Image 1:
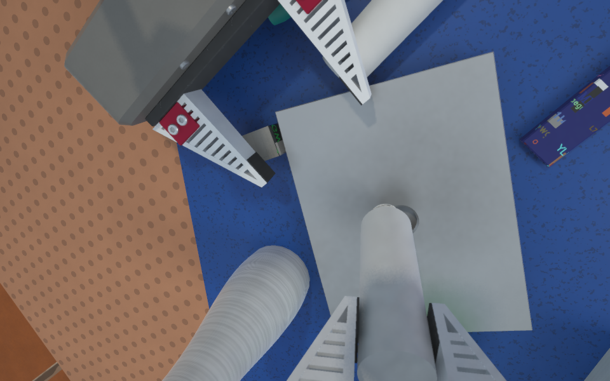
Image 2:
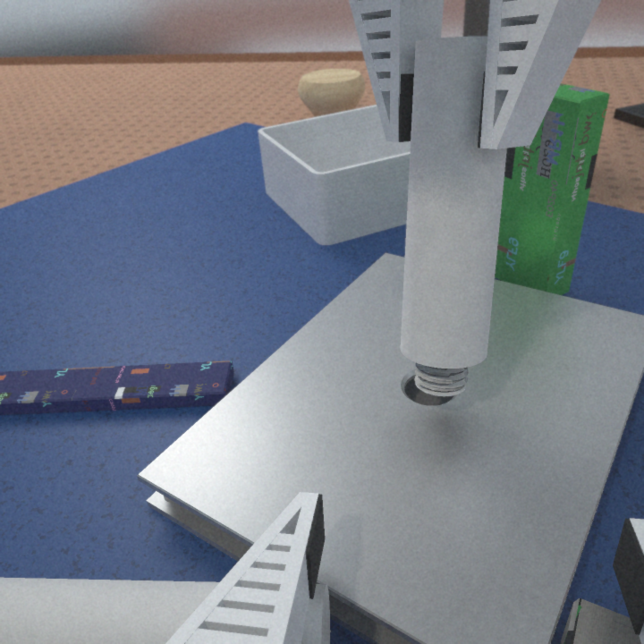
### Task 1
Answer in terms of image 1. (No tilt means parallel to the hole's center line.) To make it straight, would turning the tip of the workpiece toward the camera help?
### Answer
No

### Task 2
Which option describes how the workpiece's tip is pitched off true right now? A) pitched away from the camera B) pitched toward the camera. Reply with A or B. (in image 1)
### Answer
B

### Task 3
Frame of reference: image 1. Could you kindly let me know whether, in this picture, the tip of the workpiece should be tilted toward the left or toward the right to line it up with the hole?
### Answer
The tip should be tilted toward the right.

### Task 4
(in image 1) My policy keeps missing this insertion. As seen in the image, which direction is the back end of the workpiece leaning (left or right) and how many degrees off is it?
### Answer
Right, 9.3 degrees

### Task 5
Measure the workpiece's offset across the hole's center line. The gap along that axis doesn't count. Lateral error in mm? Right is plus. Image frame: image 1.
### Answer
-9 mm

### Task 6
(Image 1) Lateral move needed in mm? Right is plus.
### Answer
9 mm

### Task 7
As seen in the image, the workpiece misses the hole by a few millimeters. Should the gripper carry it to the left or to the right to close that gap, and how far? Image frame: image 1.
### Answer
To the right, 9 mm

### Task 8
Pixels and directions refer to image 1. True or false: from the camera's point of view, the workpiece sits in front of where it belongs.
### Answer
True

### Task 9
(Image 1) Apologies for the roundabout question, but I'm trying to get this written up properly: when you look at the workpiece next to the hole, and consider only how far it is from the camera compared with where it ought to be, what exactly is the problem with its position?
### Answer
It's too close to the camera
